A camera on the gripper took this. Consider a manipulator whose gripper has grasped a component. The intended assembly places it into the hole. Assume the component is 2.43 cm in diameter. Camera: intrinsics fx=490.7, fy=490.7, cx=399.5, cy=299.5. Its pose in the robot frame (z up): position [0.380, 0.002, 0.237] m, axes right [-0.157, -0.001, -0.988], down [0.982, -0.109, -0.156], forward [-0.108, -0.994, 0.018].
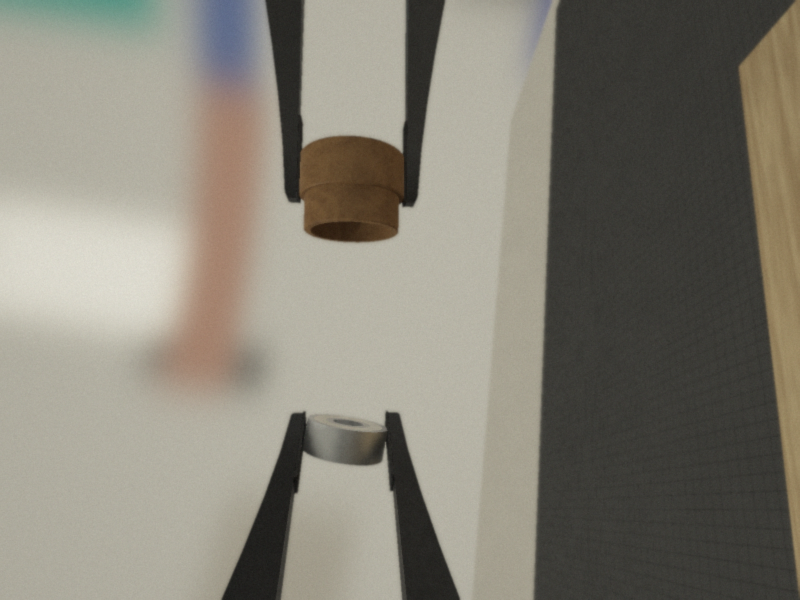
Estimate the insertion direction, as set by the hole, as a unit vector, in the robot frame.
[-0.99, 0.00, 0.15]
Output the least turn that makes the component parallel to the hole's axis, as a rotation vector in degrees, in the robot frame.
[0, 9, 1]
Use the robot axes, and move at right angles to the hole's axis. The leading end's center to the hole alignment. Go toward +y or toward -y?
+y
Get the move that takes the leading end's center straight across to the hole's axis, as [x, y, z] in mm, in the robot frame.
[0.0, 2.7, -0.2]
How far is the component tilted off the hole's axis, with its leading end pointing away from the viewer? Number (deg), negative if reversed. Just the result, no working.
-2
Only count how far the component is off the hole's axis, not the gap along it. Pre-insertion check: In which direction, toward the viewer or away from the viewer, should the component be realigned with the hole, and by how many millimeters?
Toward the viewer, 3 mm
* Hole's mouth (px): (351, 232)
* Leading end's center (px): (348, 422)
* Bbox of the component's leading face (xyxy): [308, 414, 387, 432]
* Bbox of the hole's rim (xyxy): [310, 221, 391, 241]
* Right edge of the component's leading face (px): (387, 428)
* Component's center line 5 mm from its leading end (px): (345, 439)
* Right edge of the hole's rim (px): (391, 233)
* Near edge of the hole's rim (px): (351, 221)
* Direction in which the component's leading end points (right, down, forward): [0.17, -0.98, 0.10]
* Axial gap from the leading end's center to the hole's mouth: 58 mm
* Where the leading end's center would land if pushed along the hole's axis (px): (351, 234)
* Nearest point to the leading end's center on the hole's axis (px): (347, 423)
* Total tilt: 9°
